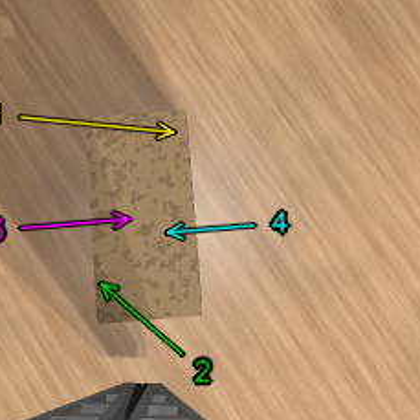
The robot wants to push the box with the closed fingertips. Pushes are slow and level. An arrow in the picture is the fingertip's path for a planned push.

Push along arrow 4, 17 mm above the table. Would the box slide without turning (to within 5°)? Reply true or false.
false
